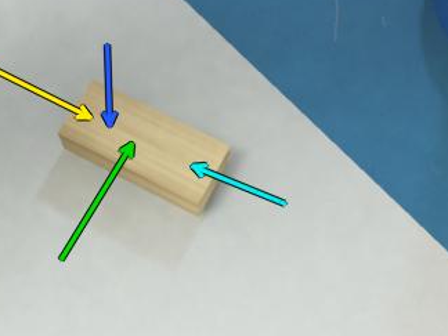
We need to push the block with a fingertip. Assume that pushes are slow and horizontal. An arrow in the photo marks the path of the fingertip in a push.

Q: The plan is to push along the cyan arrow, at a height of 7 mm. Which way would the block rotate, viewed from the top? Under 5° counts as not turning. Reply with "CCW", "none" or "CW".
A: none
